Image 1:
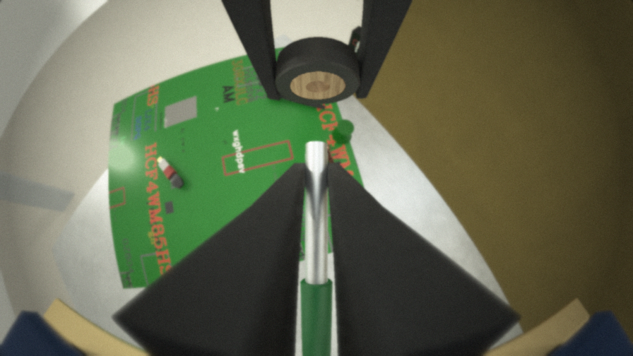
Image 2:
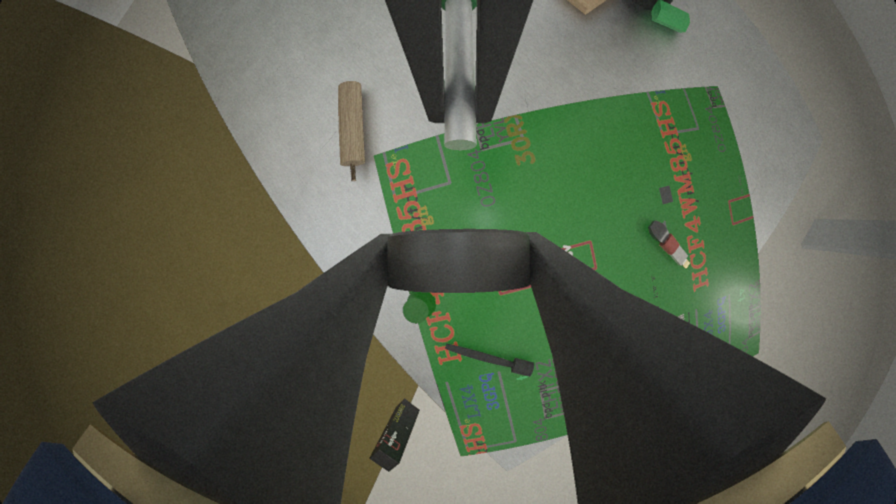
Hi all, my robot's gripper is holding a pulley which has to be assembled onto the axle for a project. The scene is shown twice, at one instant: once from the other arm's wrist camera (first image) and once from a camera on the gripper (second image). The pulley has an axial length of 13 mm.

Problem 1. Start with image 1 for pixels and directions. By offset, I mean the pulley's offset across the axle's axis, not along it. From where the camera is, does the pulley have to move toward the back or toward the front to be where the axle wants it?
back
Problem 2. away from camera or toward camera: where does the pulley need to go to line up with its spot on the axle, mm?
away from camera, 3 mm
